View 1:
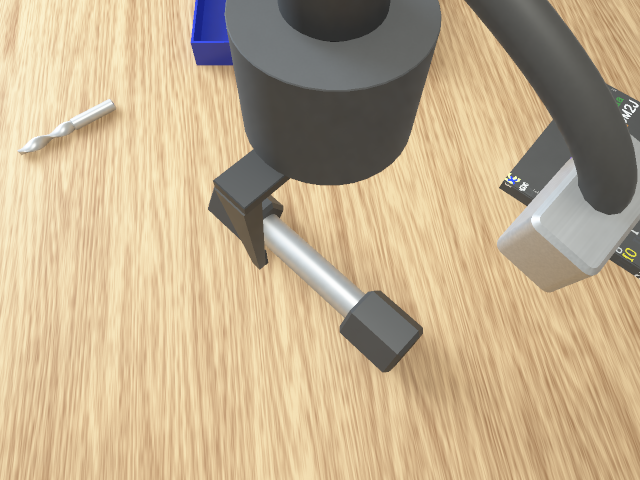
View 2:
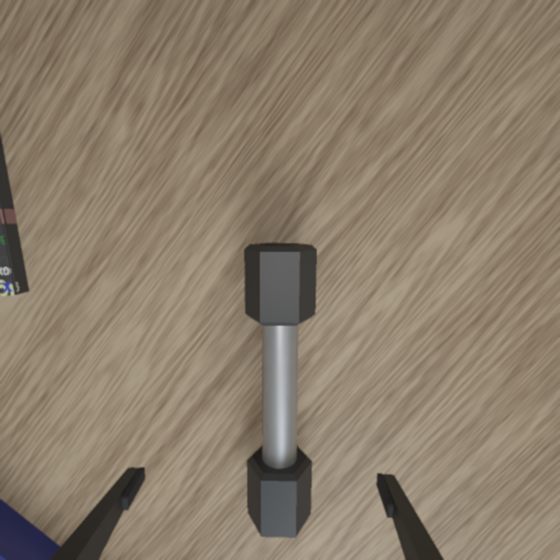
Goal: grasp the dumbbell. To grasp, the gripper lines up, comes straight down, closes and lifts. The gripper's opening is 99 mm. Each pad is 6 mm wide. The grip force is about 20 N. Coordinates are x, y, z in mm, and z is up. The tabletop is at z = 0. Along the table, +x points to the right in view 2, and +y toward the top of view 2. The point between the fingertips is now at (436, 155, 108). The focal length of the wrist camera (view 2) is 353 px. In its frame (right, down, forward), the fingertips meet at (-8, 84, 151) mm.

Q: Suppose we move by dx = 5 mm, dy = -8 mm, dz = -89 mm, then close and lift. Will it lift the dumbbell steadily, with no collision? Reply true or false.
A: true

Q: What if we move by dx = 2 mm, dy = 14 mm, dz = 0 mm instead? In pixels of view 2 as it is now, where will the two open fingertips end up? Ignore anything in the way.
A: (148, 443) and (382, 449)

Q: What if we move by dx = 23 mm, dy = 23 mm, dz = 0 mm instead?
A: (195, 425) and (433, 430)
